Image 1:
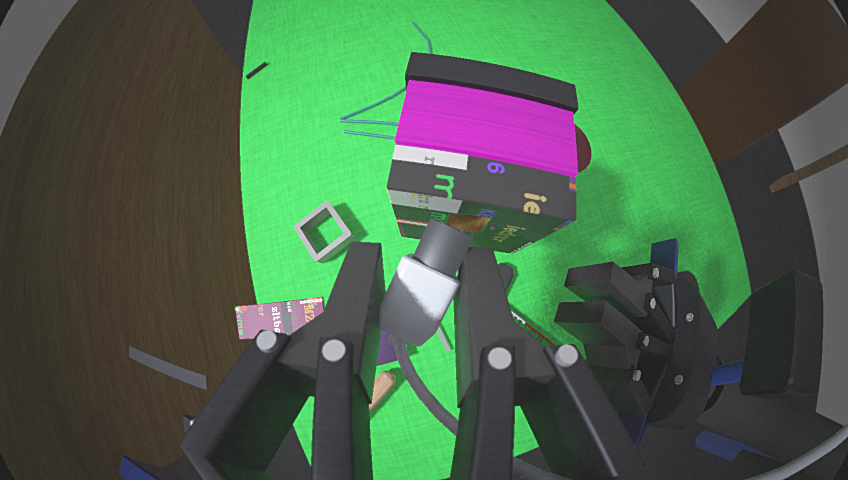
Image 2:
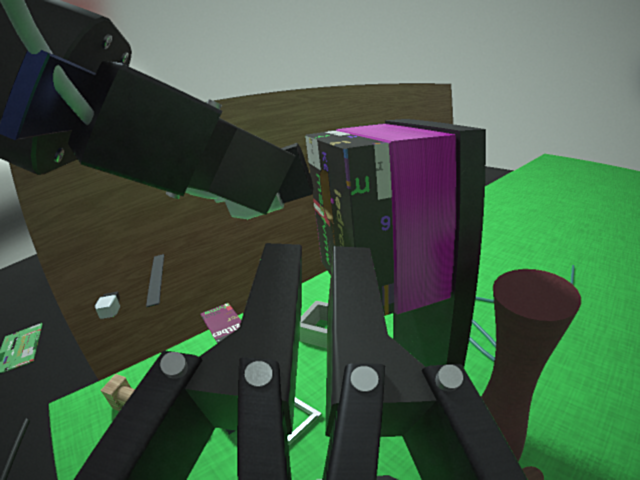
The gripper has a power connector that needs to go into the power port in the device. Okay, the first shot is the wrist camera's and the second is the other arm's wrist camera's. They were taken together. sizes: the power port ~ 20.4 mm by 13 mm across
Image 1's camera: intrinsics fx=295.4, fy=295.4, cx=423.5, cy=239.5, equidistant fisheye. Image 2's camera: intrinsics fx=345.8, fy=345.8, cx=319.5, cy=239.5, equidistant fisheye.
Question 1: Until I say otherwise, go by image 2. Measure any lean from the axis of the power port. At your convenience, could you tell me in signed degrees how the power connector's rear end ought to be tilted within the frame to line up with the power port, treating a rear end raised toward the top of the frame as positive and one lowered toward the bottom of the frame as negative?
+7°
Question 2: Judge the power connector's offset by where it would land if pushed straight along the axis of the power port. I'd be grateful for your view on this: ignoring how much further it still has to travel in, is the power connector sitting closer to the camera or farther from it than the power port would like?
farther
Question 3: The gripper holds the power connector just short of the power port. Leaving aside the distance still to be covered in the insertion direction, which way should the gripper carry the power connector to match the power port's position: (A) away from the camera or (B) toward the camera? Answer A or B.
B
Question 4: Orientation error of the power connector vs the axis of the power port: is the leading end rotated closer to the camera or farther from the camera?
closer
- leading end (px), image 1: [450, 228]
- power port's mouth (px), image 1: [466, 223]
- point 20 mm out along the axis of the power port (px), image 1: [458, 281]
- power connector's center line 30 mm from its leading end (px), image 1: [408, 316]
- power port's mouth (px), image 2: [326, 194]
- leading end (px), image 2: [305, 166]
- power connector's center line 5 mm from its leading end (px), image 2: [293, 170]
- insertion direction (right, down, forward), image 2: [0.96, -0.20, 0.19]
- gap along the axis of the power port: 5.5 mm
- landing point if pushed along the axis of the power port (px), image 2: [319, 164]
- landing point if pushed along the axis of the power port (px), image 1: [453, 210]
